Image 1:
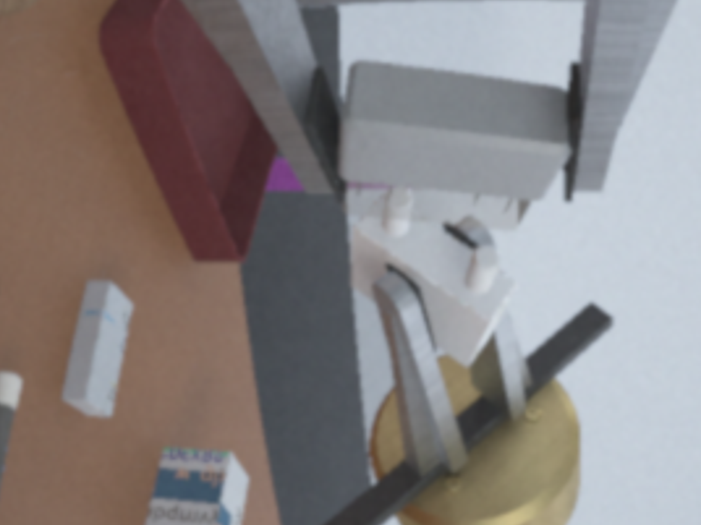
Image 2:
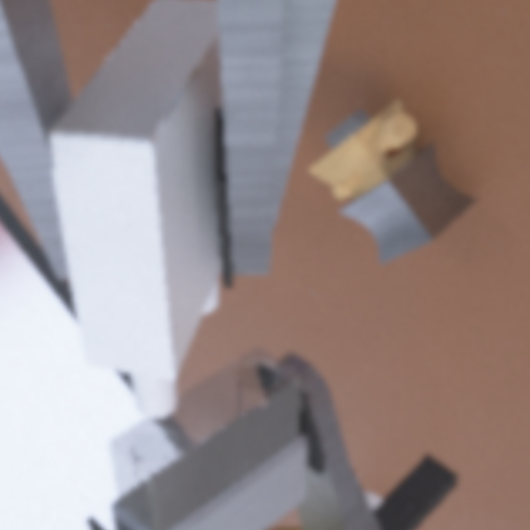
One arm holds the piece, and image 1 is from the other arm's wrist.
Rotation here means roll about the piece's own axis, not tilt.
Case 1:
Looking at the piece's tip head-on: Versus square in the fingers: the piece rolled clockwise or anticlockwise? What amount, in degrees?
anticlockwise, 14.5 deg
